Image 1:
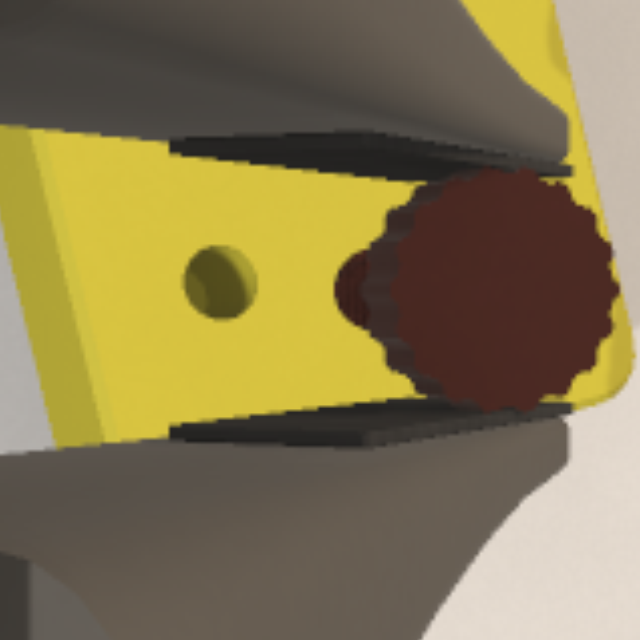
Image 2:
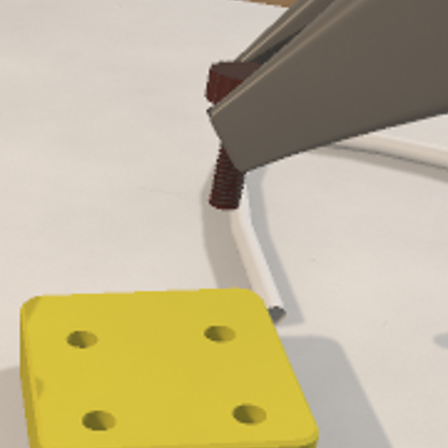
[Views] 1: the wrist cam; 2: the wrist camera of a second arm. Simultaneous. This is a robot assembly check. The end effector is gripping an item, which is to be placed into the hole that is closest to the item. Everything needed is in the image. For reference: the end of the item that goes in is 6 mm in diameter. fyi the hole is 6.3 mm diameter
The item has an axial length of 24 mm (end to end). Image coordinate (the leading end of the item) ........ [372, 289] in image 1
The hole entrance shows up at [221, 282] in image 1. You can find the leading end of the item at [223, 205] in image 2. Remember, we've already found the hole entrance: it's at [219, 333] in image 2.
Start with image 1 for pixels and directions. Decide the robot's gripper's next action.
Swing the item's tail end 5 deg toward the top of the picture and 7 deg further from the camera, pivoting on its tip. Move the item 4 mm toward the top of the picture and 1 mm nearer to the camera. Then guide it straight in.
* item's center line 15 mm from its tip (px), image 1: [452, 289]
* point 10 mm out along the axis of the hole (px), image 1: [263, 266]
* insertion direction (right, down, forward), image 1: [-0.56, 0.12, 0.82]
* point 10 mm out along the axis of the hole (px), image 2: [225, 288]
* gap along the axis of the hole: 25 mm
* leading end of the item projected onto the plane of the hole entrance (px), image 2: [208, 323]
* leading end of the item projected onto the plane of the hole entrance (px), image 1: [248, 326]

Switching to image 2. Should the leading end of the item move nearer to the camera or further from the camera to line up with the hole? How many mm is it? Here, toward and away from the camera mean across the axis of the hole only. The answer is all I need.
4 mm nearer
